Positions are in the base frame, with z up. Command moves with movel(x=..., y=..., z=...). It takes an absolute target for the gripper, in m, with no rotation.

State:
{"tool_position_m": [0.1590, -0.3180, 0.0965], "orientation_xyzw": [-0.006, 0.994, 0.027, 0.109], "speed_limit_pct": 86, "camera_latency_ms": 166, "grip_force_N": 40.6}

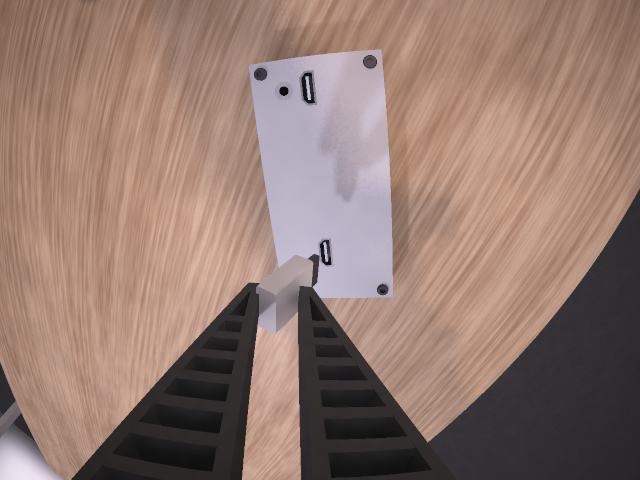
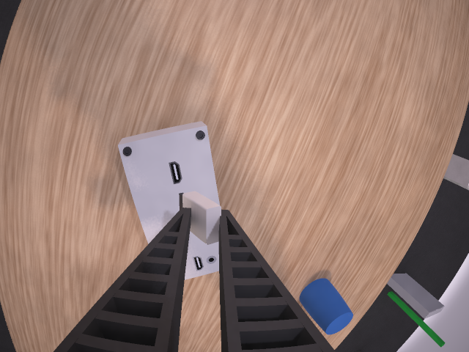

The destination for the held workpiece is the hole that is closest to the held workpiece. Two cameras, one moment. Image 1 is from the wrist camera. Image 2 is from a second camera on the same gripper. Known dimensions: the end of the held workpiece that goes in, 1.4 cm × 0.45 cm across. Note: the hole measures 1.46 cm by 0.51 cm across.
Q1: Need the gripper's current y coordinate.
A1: -0.3180
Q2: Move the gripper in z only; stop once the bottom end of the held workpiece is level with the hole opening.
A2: movel(x=0.1590, y=-0.3180, z=0.0647)
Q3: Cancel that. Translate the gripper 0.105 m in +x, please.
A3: movel(x=0.2640, y=-0.3180, z=0.0965)
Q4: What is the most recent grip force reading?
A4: 40.6 N
